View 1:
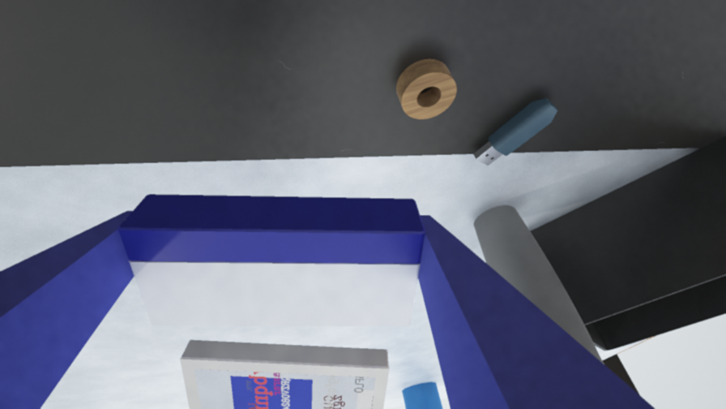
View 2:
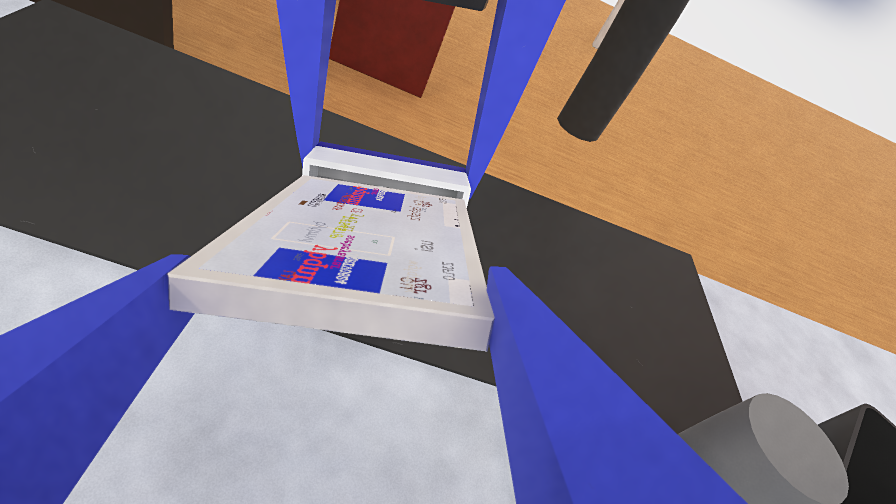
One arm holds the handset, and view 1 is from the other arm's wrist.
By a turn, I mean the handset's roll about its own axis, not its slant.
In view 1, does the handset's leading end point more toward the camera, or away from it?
Toward
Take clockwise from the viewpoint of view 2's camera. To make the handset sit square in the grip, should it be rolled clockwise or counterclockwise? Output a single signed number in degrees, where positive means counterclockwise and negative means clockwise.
6
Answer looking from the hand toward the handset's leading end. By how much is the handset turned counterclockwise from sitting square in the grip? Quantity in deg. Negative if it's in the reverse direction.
-6
